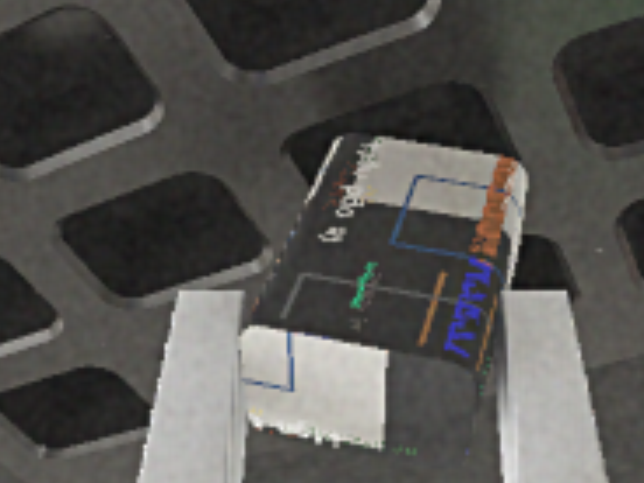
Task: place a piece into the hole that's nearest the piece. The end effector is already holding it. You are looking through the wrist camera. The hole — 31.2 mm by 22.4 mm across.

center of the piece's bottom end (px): [427, 199]
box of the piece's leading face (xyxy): [332, 129, 529, 265]
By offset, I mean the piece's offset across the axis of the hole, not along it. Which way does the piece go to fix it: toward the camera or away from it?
Away from the camera, 2.1 mm.
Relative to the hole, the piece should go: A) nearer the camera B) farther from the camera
B
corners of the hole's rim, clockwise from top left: [277, 145], [472, 78], [522, 183], [340, 240]
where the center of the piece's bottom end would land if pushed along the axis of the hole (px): [424, 152]
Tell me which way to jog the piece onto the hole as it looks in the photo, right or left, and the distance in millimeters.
Left, 3.5 millimeters
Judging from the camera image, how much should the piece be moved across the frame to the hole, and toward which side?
3.5 mm toward the left
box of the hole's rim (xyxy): [277, 78, 522, 240]
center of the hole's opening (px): [401, 164]
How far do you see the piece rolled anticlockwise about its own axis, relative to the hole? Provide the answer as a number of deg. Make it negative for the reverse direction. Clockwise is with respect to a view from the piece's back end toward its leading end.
-24
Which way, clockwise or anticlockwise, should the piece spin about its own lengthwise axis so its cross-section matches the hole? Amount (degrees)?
anticlockwise, 24 degrees
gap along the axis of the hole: 10.1 mm
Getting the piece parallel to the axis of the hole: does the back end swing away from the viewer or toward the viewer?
away
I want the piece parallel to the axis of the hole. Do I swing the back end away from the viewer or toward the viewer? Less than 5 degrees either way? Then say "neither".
away
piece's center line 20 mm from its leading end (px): [395, 288]
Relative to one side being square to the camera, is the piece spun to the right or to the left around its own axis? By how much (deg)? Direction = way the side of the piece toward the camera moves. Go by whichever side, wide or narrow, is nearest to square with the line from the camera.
left, 13 degrees
